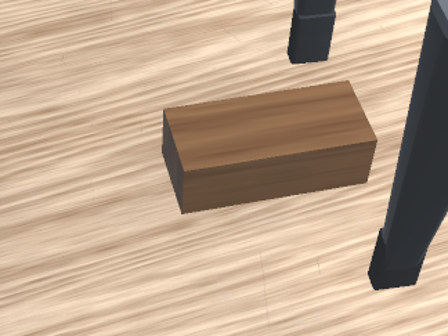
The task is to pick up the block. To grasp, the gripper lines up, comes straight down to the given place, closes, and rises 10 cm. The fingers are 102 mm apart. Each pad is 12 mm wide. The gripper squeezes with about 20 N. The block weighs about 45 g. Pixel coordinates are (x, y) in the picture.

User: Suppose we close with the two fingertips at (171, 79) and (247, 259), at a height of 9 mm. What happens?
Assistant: It's held firmly, and lifts cleanly.
